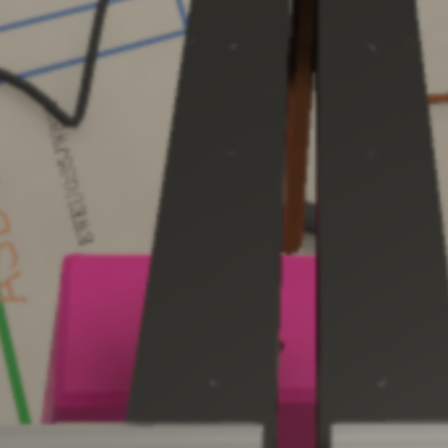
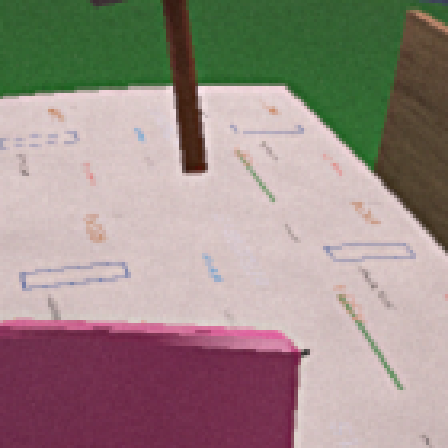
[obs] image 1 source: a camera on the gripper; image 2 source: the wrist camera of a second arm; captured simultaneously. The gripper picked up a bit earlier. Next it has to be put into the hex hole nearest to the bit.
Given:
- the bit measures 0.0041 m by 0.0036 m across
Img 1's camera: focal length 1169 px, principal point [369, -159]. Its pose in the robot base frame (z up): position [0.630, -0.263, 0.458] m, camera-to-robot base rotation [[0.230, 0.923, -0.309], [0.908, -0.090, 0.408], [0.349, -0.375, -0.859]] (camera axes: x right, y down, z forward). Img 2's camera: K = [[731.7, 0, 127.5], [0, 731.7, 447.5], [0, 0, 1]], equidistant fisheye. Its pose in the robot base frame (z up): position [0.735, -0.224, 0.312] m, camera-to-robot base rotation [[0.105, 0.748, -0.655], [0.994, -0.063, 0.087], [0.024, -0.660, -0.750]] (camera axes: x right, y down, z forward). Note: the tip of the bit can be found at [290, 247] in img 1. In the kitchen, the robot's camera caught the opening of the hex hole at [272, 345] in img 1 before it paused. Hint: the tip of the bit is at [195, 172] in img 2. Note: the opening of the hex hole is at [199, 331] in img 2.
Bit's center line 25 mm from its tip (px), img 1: [297, 137]
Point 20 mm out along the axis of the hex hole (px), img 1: [293, 270]
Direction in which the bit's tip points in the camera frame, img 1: [-0.08, 0.87, 0.49]
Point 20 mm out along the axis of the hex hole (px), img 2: [204, 208]
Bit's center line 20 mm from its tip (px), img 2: [181, 58]
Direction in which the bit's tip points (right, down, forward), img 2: [0.10, 0.98, 0.17]
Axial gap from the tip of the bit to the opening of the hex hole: 25.9 mm
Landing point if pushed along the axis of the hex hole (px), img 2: [189, 330]
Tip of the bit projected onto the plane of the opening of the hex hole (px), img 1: [263, 345]
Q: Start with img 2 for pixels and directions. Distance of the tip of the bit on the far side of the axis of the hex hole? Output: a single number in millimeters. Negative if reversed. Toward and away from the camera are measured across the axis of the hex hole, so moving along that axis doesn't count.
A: 0.1
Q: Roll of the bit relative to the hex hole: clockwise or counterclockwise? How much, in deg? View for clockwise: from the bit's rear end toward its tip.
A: Hard to tell from this view: probably between 22° clockwise and 9° counterclockwise. I'd look again from closer, or from another side.
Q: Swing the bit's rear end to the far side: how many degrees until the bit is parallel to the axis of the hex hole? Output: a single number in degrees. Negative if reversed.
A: -2
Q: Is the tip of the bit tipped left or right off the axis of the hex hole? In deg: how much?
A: Right, 8°
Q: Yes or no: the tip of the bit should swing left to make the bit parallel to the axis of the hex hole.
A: Yes
